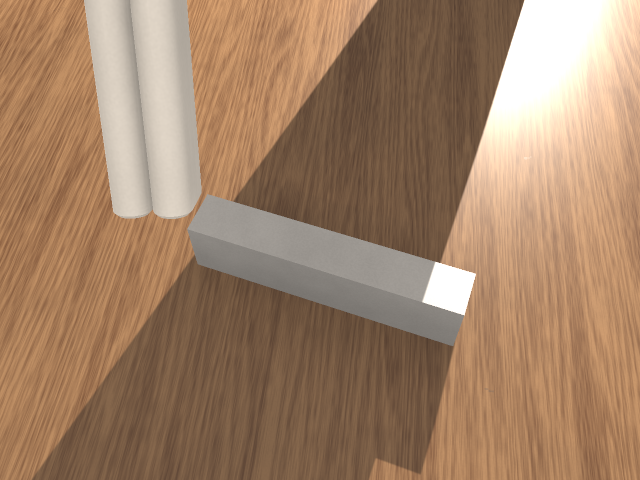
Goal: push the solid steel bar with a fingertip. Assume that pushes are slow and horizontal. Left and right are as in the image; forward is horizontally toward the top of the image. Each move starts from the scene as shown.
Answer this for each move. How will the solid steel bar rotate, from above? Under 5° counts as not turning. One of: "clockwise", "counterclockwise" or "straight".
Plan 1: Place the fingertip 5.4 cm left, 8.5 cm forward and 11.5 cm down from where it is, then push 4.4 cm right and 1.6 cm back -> straight
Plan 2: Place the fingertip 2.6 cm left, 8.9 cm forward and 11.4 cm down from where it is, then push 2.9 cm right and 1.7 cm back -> straight
